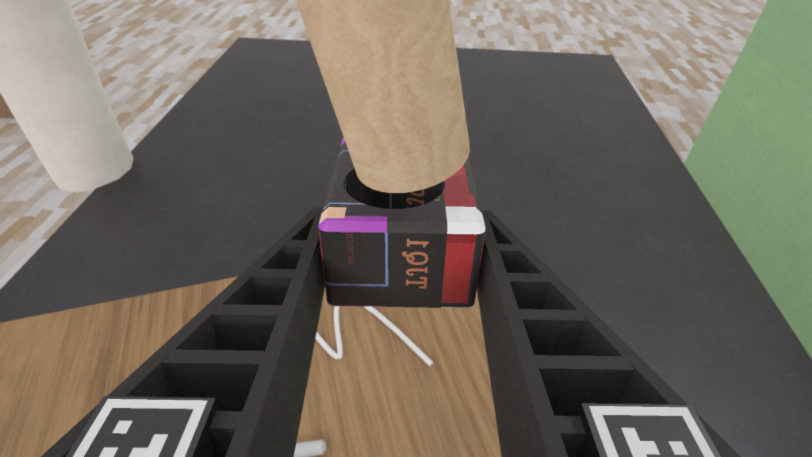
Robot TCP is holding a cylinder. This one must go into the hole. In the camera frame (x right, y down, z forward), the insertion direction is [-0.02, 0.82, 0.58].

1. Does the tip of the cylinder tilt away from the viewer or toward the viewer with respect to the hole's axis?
Away
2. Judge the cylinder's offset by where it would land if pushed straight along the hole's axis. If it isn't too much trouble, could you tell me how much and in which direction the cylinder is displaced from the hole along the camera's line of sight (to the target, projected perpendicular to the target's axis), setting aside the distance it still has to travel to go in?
11 mm toward the camera
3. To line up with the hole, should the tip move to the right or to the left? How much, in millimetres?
4 mm left
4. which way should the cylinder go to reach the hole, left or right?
left
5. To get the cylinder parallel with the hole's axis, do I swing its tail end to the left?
No
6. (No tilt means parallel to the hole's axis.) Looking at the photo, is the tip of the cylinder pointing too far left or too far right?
It's pointing too far right.
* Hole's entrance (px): [394, 181]
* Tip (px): [411, 155]
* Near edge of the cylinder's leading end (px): [413, 191]
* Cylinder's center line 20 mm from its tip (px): [391, 73]
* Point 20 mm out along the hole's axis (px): [394, 108]
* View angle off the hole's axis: 61°
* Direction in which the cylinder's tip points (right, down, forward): [0.21, 0.72, 0.66]
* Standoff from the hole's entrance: 13 mm
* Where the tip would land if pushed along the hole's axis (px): [410, 204]
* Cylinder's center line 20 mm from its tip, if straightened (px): [414, 66]
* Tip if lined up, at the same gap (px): [394, 135]
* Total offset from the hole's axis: 12 mm
